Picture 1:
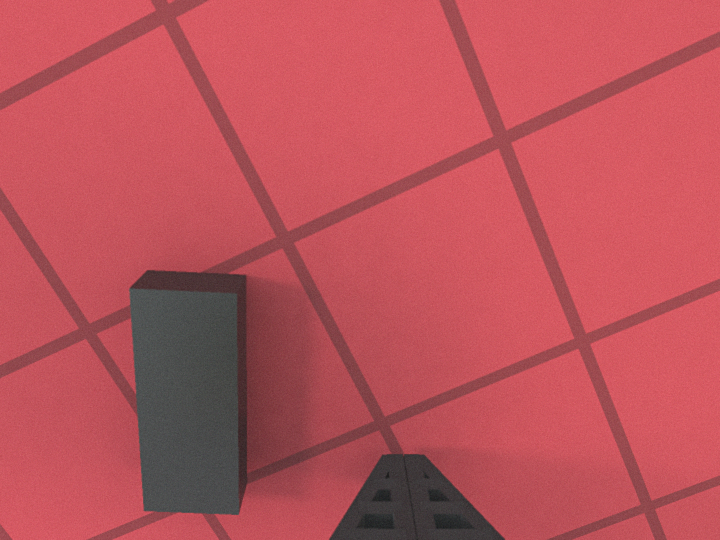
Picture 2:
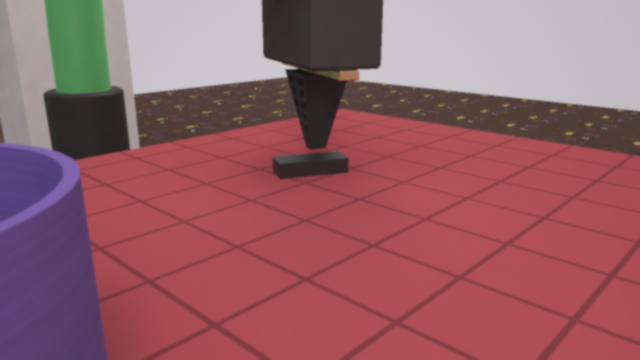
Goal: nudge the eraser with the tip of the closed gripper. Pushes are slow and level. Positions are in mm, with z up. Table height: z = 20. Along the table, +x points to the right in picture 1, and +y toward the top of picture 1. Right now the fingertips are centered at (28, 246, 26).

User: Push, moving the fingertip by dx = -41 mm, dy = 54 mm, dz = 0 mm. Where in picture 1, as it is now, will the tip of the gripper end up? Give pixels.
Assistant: (193, 242)

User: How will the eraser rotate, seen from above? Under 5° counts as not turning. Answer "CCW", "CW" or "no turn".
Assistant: CCW

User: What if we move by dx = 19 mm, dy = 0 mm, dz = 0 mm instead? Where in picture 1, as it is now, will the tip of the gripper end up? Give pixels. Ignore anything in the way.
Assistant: (489, 480)

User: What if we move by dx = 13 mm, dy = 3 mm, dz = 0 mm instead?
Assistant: (461, 468)

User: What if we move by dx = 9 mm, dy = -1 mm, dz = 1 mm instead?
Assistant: (445, 485)
